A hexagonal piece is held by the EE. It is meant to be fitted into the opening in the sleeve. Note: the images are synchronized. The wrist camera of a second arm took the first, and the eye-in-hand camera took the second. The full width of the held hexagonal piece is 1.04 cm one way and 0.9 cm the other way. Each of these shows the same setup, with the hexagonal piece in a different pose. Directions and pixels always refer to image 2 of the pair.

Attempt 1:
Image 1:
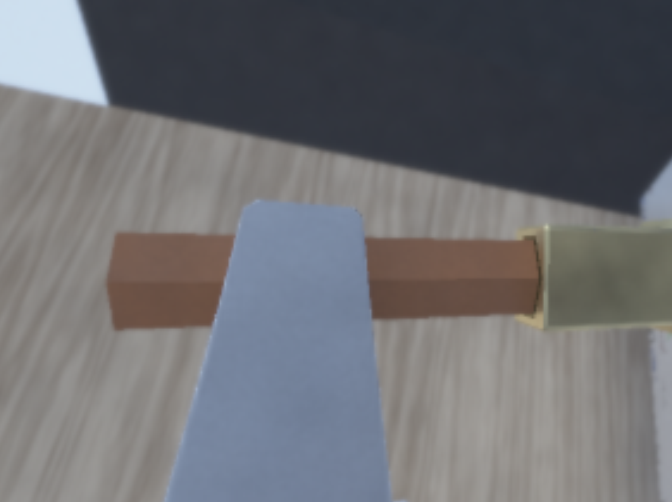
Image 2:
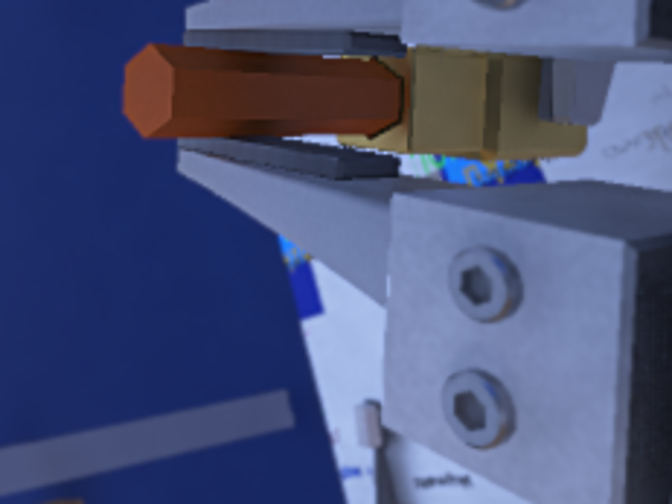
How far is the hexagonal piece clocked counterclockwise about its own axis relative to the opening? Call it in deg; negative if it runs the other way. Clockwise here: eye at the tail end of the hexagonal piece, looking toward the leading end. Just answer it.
0

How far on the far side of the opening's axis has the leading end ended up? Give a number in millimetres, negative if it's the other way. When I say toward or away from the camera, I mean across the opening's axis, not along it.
0.0

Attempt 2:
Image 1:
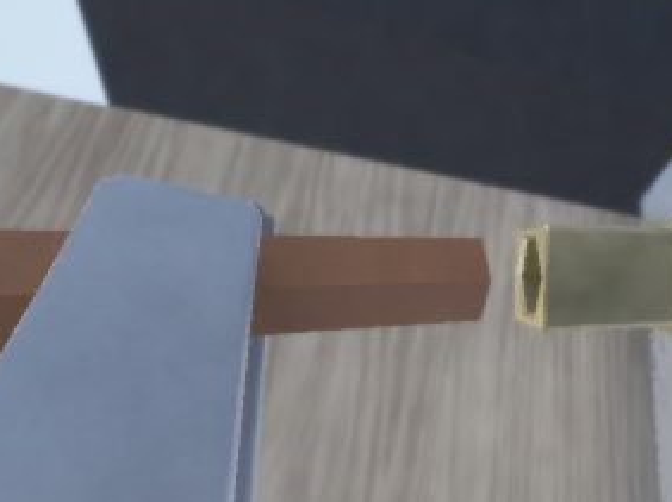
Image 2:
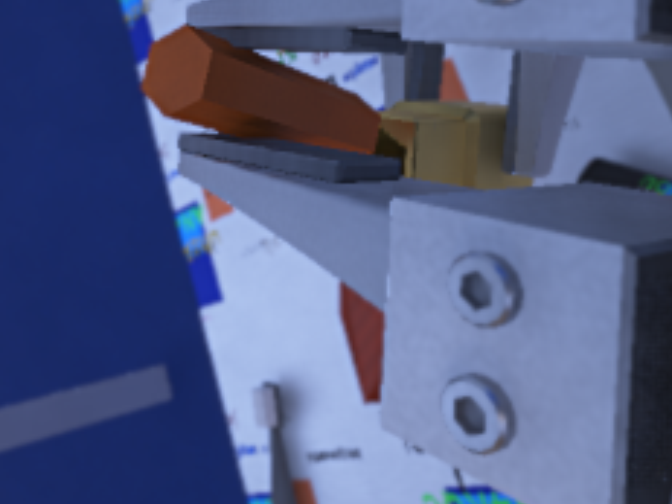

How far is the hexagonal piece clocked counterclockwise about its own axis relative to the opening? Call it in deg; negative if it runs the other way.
-2

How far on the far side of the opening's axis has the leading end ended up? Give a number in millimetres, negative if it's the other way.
-1.0

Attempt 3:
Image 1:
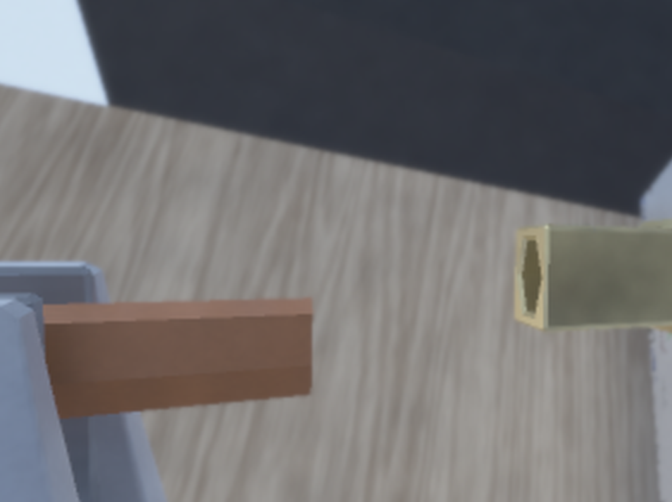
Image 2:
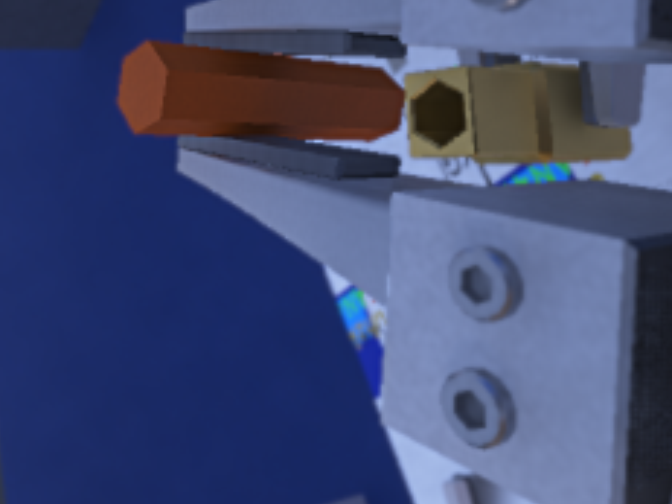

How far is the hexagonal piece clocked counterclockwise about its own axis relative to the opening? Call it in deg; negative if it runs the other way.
-15

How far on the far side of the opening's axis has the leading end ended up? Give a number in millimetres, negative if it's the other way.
-7.1

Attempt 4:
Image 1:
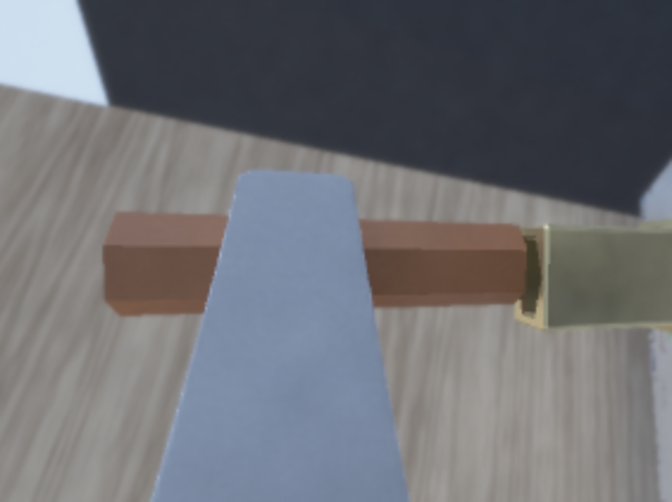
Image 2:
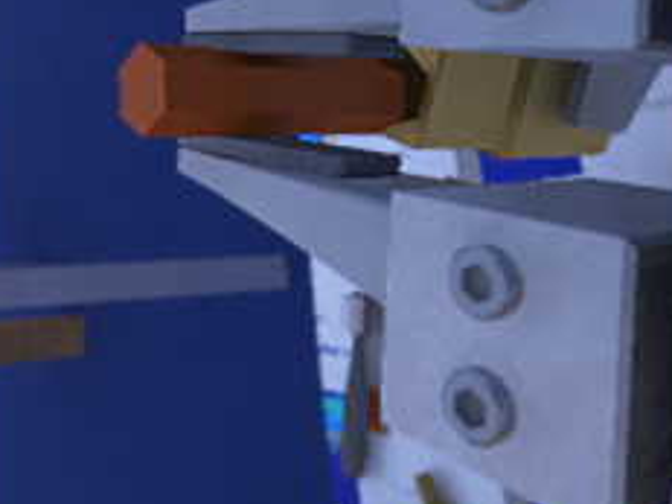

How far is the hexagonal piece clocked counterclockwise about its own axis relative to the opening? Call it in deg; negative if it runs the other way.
21

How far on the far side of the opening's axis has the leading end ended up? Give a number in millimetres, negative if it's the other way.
1.9

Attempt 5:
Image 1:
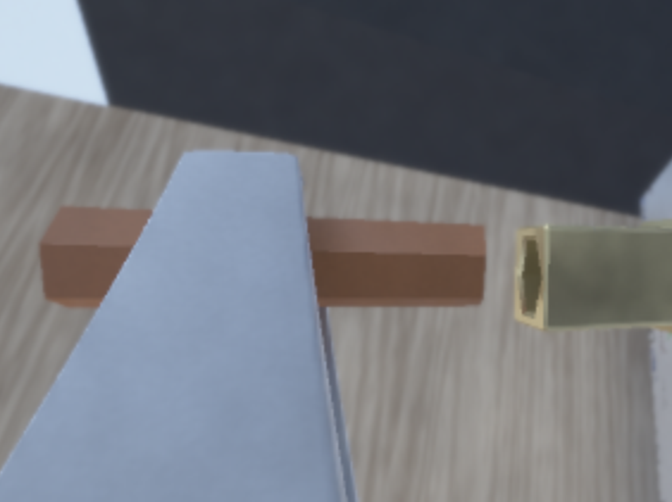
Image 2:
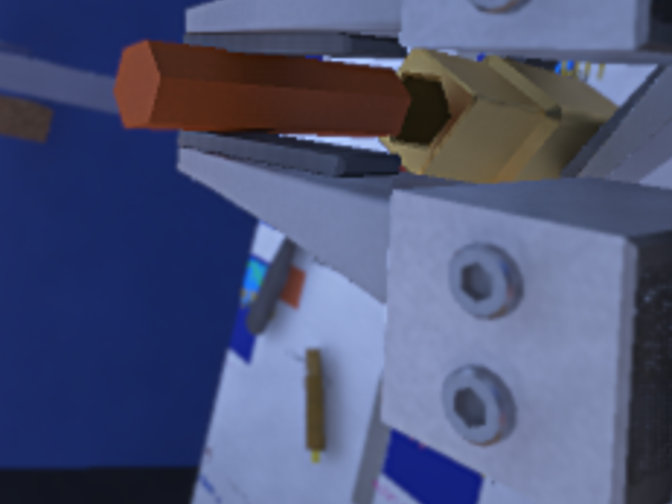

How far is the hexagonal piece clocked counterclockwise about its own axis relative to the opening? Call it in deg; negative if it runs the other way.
15

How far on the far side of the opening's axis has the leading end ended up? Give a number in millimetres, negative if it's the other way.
1.4

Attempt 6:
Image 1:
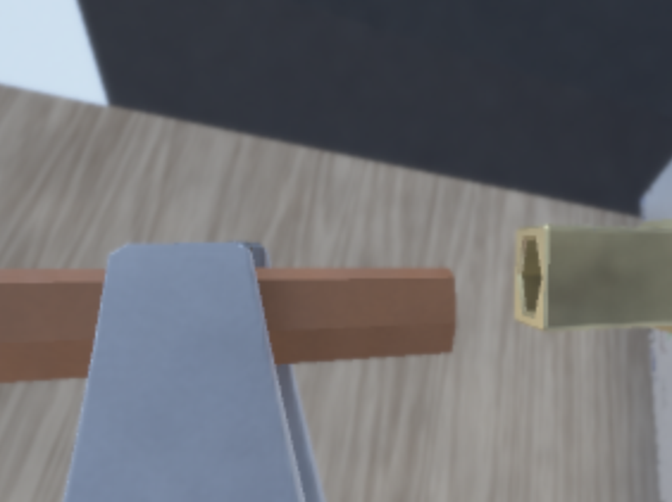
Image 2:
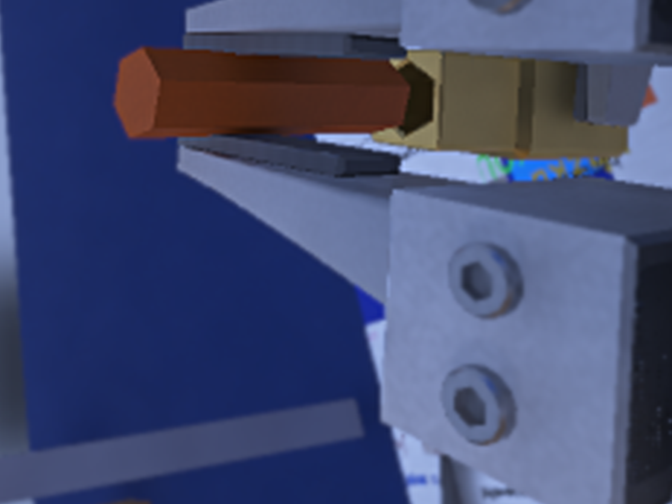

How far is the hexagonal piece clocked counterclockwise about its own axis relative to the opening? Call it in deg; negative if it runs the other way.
-12

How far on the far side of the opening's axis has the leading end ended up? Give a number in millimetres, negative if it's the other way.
-3.8
